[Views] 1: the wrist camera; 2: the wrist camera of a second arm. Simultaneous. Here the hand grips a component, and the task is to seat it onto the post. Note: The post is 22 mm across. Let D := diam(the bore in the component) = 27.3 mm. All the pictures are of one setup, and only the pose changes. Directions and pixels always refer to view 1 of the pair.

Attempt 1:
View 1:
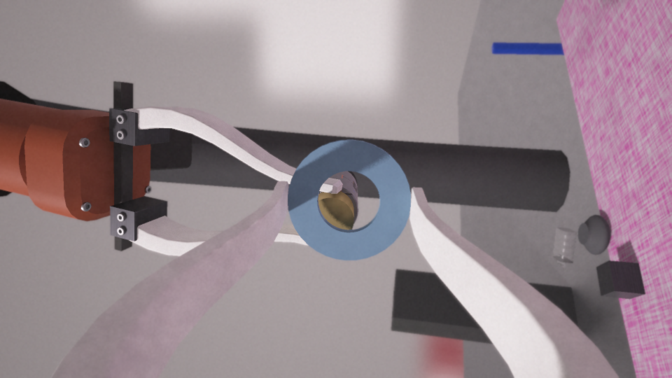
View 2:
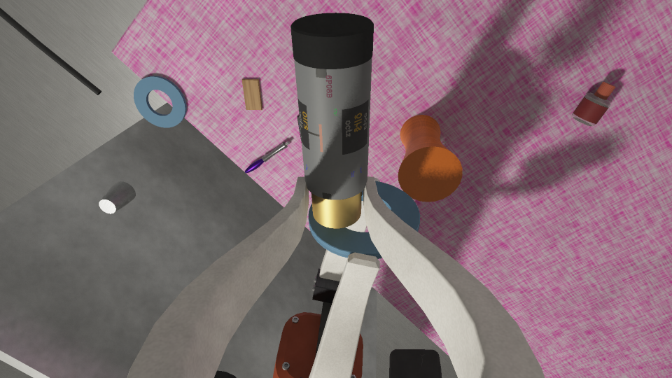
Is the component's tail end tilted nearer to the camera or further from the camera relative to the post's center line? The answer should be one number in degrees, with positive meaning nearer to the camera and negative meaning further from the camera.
1
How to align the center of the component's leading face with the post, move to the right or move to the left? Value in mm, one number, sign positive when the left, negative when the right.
7.1
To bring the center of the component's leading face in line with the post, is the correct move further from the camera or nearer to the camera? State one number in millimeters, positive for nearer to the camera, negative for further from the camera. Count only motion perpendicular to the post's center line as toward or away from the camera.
-12.6
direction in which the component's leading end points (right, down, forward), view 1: [0.06, -0.20, 0.98]
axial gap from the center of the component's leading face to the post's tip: 6.8 mm

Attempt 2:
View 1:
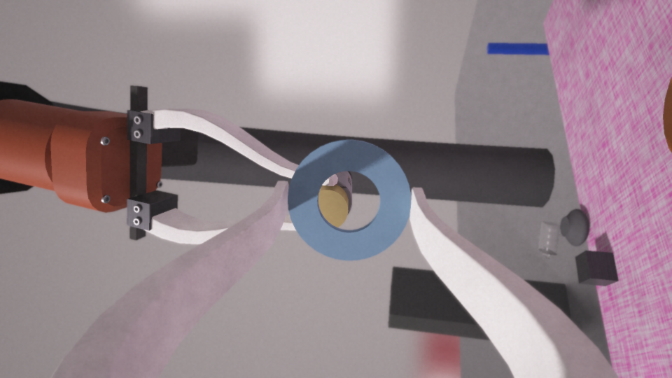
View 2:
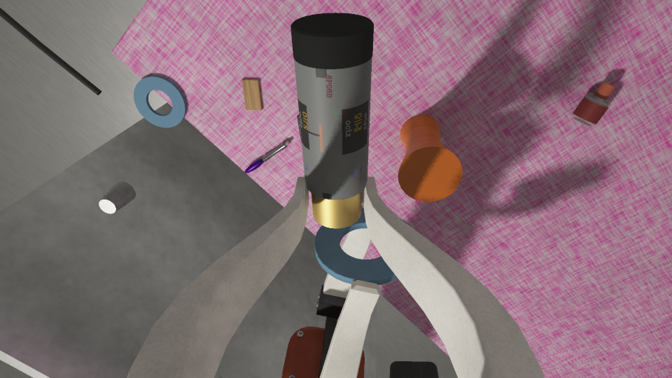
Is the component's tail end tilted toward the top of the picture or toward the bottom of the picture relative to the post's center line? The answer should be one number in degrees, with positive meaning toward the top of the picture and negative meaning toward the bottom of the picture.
1
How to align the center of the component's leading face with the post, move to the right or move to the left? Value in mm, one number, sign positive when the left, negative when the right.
11.5
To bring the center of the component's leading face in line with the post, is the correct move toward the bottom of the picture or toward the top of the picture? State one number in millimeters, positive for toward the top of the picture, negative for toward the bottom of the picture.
-12.8
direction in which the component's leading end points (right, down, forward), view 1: [0.07, -0.19, 0.98]
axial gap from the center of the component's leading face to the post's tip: 28.6 mm

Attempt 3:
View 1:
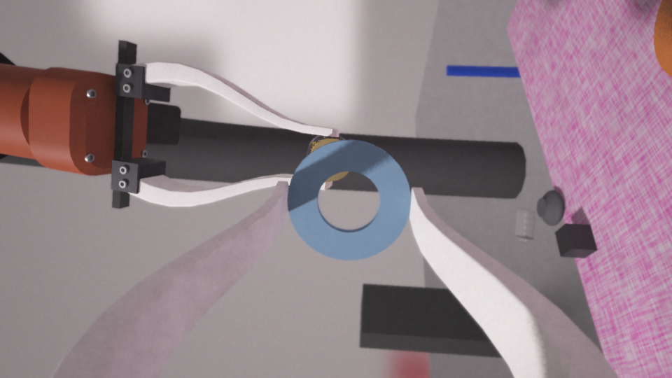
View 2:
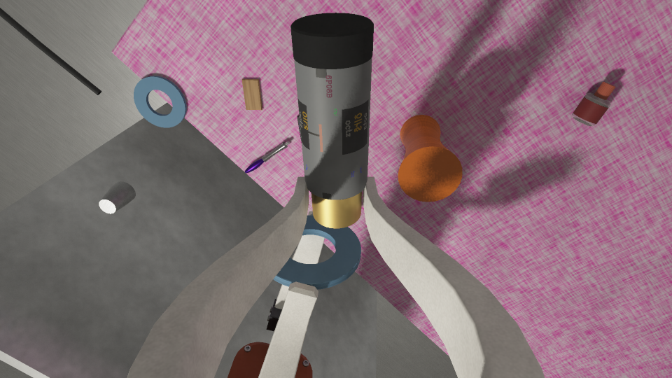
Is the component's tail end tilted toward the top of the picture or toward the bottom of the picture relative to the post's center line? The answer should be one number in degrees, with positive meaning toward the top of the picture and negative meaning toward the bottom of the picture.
-4
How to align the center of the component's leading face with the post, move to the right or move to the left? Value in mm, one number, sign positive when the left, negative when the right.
6.3
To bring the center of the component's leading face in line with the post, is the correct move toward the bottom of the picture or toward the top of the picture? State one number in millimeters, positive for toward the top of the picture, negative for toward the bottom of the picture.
15.4
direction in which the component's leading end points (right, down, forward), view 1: [0.05, -0.21, 0.98]
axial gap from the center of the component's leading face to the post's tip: 30.6 mm

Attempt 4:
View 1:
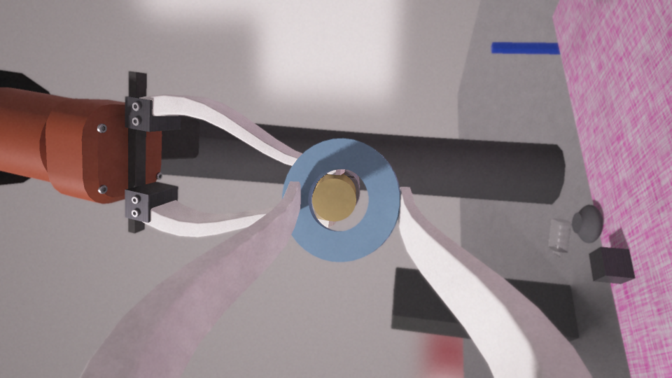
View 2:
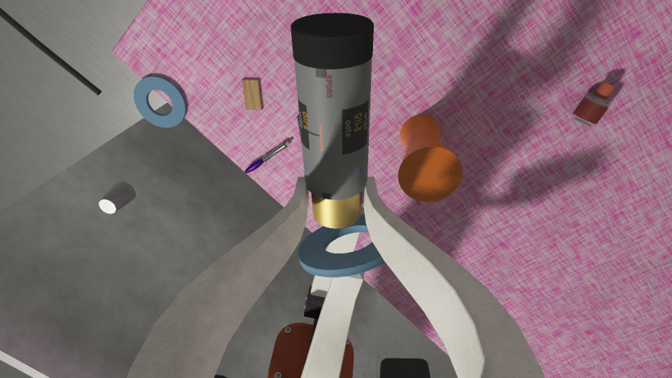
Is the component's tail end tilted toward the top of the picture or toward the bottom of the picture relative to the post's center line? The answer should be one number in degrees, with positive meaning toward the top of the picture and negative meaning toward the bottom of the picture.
16
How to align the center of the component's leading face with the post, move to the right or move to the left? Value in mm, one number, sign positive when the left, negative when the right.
3.9
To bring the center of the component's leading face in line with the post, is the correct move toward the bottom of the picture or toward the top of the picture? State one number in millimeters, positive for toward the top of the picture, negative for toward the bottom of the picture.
-5.3
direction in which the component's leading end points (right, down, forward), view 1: [0.32, 0.07, 0.95]
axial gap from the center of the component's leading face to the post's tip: 20.6 mm
